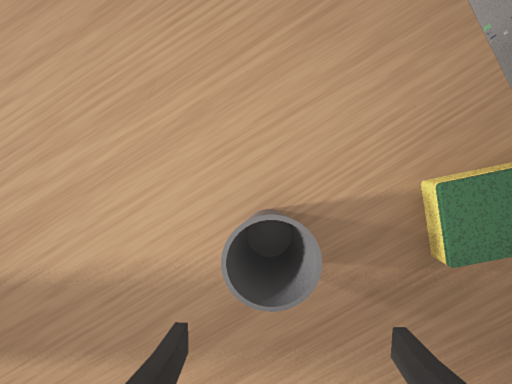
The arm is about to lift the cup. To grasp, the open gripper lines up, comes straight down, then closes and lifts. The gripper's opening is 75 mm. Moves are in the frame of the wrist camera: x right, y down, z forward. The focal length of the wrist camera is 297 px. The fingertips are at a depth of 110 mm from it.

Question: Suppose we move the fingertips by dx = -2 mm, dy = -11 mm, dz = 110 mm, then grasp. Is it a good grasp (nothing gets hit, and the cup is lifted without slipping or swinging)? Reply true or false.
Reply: true

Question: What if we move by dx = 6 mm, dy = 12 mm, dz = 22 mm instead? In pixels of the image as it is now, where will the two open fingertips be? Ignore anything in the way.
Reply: [213, 341] and [382, 345]

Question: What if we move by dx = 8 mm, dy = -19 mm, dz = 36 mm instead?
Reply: [220, 263] and [373, 265]
